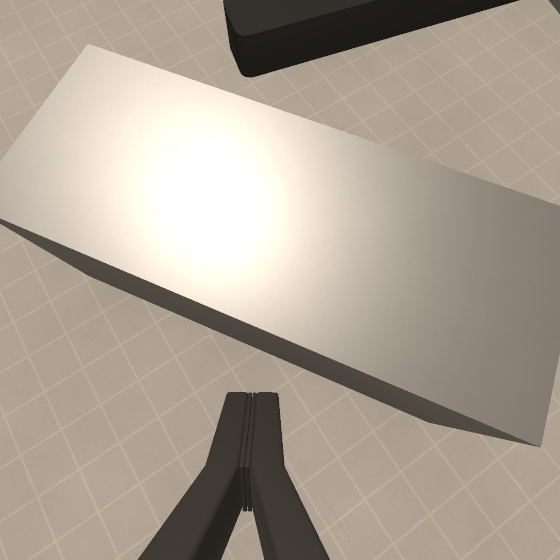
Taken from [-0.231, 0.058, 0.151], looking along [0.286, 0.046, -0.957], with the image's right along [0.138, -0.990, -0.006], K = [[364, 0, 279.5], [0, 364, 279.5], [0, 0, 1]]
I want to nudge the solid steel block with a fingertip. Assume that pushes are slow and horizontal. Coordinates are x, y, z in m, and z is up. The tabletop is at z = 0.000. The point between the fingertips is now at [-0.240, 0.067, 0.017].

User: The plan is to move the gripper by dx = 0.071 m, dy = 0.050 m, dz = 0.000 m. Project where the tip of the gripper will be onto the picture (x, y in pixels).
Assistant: [158, 212]

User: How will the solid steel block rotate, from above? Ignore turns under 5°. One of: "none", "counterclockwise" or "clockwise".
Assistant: clockwise

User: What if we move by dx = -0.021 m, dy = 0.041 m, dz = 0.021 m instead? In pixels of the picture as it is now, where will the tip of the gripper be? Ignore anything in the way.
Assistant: [90, 477]

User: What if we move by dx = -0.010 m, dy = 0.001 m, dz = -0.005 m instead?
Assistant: [248, 442]

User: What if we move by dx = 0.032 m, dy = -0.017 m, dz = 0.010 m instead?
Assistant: [316, 323]
